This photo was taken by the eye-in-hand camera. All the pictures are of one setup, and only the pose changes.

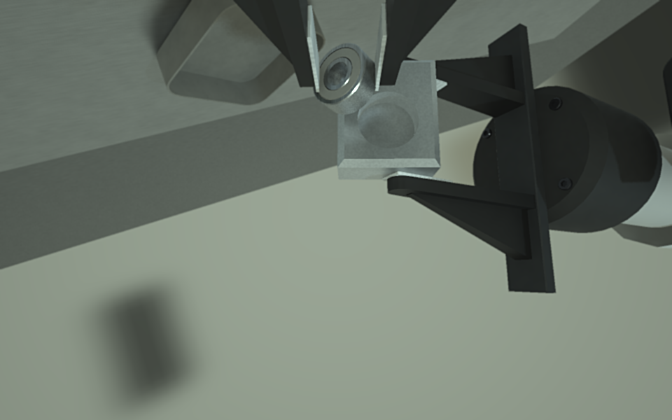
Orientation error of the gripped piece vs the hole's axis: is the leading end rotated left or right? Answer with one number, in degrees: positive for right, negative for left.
+33

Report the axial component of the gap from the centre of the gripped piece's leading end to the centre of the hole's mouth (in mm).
5 mm

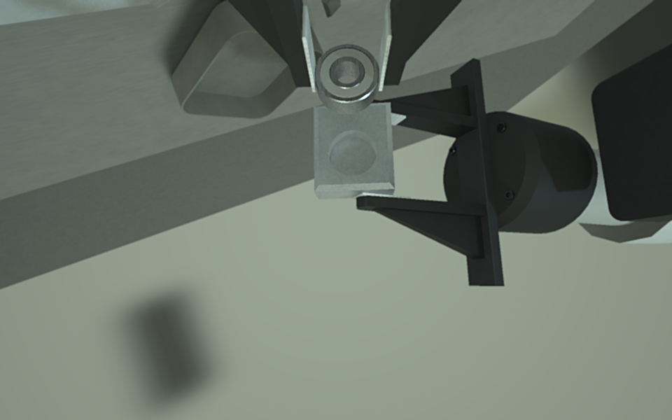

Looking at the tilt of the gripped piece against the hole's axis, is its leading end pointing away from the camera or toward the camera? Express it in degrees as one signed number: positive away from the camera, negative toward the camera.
0

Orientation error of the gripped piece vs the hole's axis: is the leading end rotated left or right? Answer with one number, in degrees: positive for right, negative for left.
-3

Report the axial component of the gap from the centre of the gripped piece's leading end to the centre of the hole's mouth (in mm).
36 mm

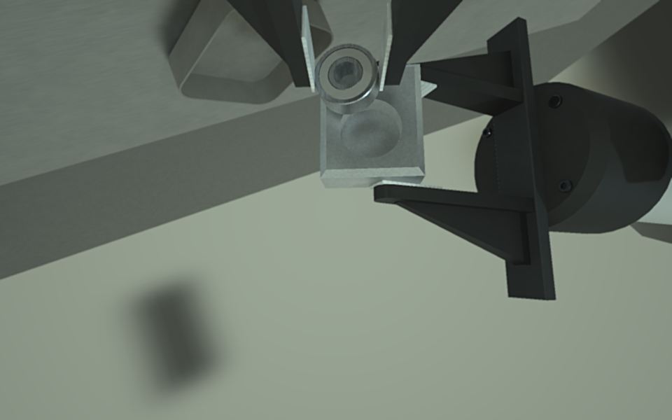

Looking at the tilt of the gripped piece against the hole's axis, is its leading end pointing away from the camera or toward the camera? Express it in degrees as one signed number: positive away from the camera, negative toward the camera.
+2

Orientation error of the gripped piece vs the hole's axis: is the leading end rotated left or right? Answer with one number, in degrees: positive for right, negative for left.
+6

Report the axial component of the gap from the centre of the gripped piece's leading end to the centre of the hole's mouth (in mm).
3 mm

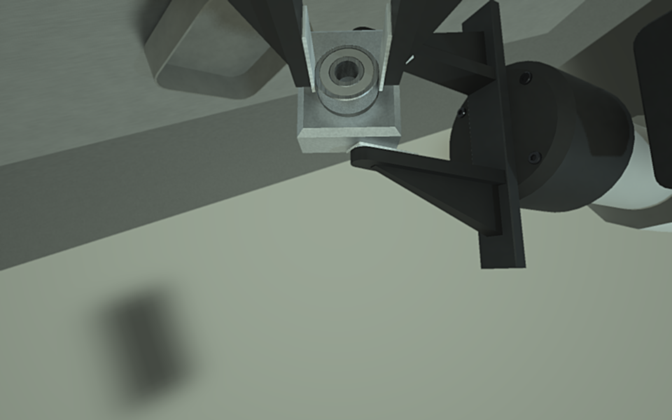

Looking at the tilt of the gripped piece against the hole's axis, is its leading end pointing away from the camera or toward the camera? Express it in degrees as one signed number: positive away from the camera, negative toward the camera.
-4

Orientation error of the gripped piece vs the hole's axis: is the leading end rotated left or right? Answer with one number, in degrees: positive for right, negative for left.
+3

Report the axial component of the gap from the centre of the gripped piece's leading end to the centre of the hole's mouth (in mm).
1 mm

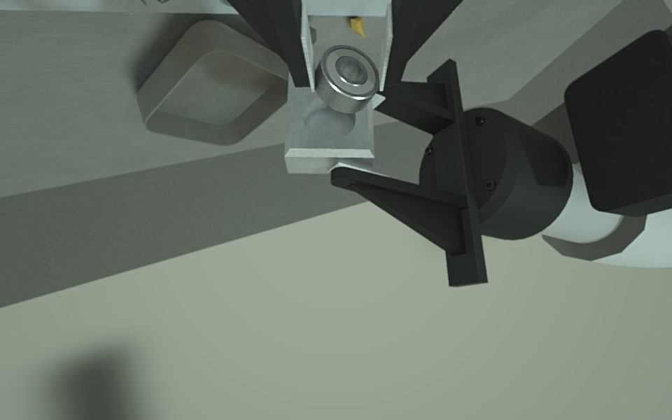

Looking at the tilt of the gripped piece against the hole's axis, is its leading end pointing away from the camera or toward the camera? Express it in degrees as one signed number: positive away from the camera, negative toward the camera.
-2

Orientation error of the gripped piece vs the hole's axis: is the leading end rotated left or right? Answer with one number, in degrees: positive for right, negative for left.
-20

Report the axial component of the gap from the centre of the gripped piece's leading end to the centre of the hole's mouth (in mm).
21 mm

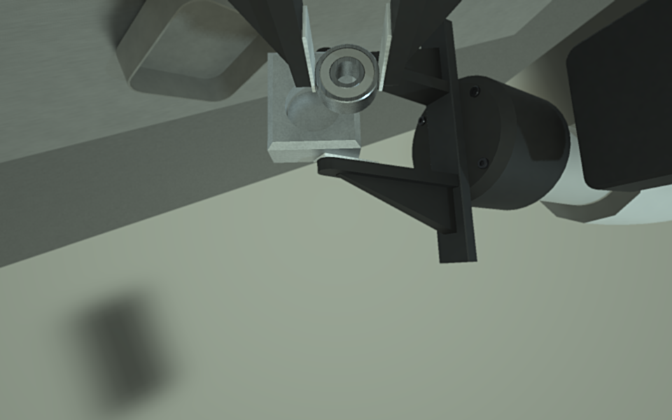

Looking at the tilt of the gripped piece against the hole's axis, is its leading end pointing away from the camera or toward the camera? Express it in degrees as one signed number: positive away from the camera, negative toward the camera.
0

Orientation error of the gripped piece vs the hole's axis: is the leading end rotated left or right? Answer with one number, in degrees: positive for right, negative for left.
+3

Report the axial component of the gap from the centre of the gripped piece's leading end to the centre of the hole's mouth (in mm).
14 mm

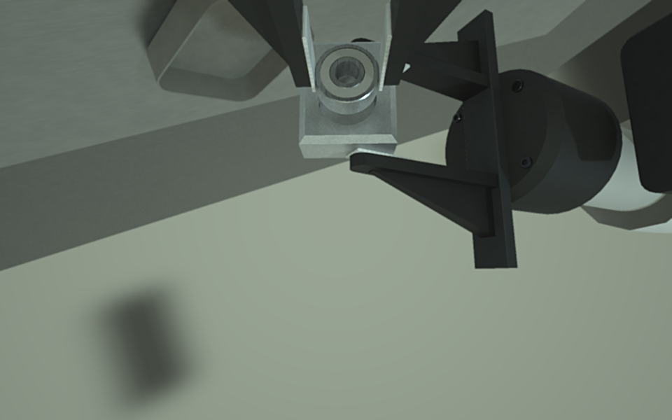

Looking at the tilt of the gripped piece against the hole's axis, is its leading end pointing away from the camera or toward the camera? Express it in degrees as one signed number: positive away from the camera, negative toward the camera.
0

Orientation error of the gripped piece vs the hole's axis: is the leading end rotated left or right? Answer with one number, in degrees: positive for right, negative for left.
0

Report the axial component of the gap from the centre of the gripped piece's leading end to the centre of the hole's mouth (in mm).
7 mm

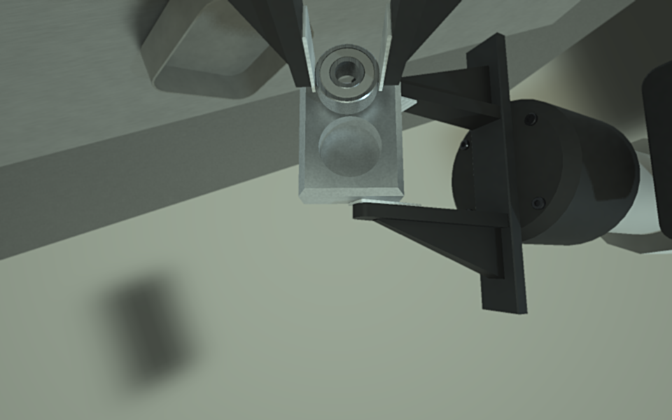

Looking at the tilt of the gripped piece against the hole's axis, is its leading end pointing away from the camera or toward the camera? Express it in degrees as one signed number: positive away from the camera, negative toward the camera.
-2

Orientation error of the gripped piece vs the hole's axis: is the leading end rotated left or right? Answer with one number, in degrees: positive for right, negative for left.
0

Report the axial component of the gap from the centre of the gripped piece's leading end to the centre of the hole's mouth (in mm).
2 mm
